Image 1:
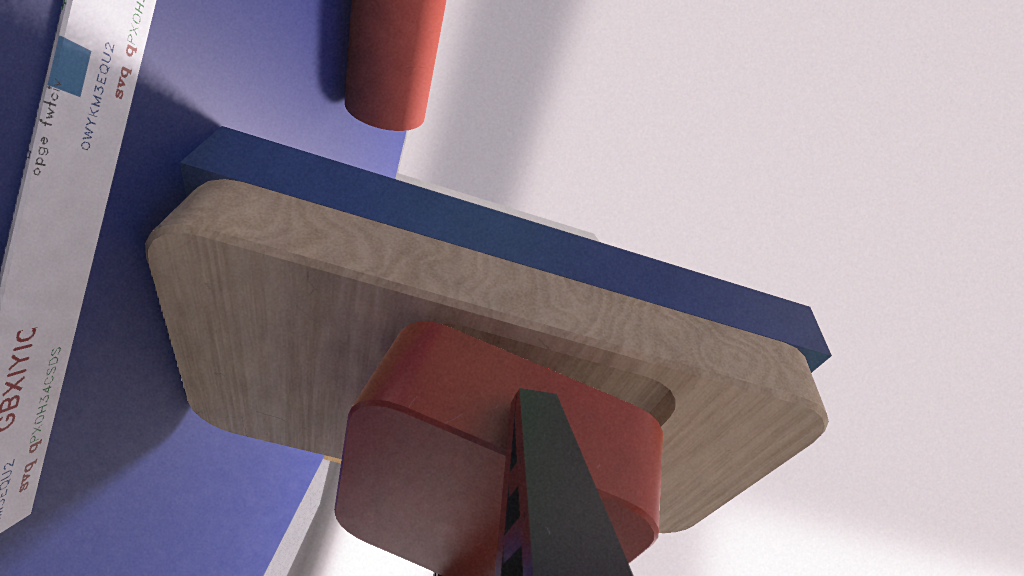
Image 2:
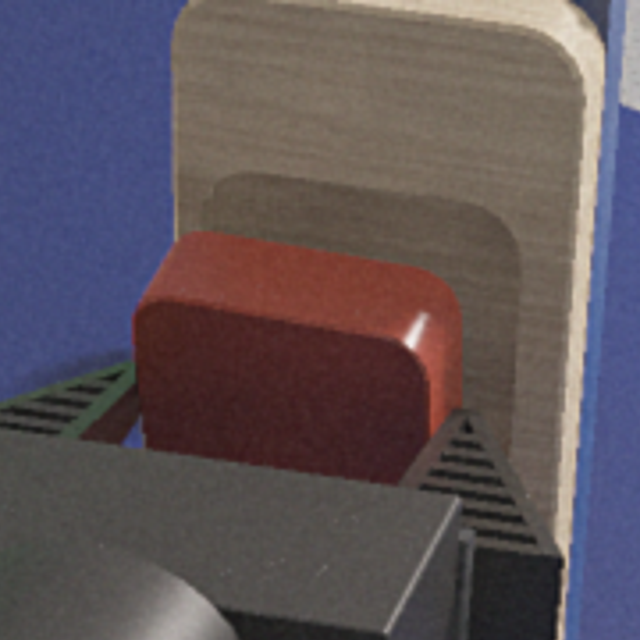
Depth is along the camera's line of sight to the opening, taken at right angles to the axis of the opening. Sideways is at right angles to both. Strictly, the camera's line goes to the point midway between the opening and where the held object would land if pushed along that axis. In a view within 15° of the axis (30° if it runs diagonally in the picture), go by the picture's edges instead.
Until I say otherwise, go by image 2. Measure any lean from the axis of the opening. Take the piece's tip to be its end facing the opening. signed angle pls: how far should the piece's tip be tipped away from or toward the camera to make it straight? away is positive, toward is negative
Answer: +10°
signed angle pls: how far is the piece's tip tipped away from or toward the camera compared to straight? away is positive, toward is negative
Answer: -10°
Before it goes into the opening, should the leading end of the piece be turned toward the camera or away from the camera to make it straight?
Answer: away
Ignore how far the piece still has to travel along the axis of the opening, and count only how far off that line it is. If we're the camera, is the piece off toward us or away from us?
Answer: away from us
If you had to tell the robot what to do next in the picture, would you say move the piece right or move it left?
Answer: I'd say move it right.
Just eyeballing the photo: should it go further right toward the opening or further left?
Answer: It should go further right.
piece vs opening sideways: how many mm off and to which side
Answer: 3 mm, left
